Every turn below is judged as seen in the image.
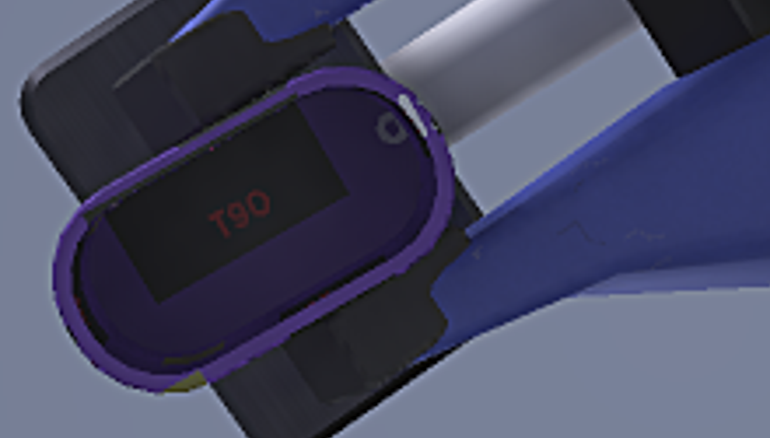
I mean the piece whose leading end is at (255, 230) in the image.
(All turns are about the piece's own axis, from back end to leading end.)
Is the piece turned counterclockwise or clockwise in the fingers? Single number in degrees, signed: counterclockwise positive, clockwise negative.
-3
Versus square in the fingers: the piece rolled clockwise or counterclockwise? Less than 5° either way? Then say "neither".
neither
